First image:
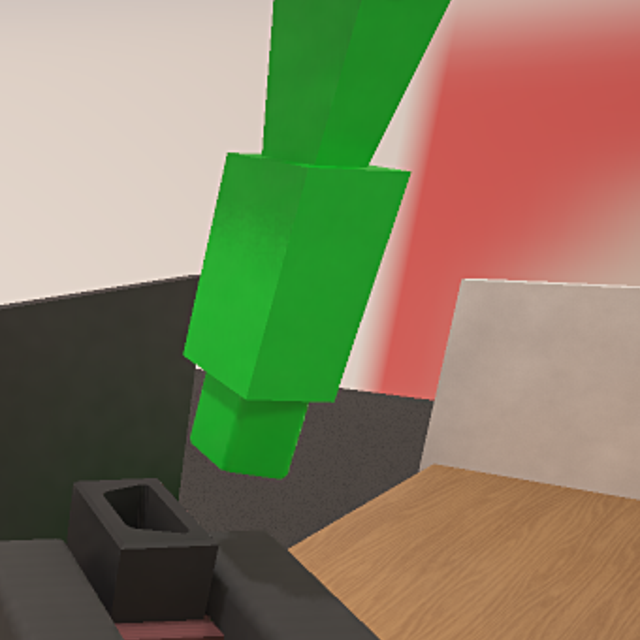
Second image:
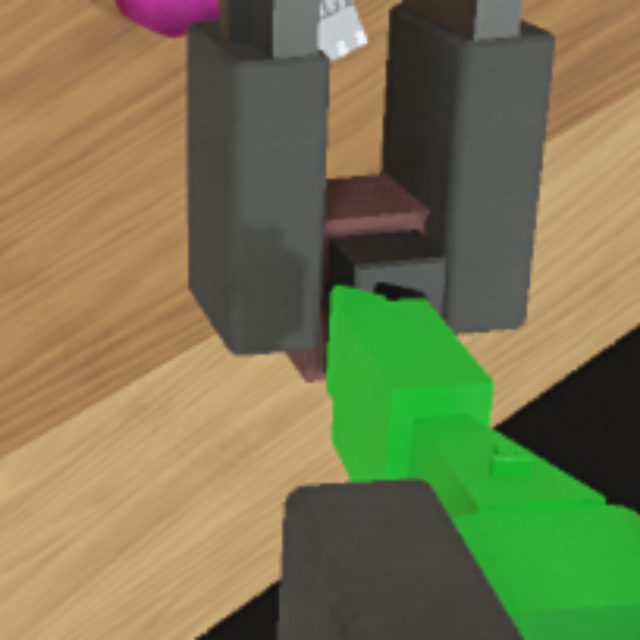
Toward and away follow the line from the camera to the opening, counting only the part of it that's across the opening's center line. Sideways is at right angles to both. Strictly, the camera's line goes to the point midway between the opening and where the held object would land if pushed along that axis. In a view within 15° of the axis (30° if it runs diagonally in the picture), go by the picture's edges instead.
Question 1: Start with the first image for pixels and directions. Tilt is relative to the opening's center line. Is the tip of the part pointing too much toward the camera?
Yes
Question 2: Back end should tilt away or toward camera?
toward
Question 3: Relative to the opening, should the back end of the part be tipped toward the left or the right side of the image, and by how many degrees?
Toward the left side, 4 degrees
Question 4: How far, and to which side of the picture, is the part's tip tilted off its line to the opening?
4° to the left
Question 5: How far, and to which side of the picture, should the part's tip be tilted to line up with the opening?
4° to the right
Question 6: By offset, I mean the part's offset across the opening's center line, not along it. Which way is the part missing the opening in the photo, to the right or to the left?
It's missing it to the right.
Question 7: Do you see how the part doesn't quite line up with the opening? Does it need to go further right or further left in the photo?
It needs to go further left.
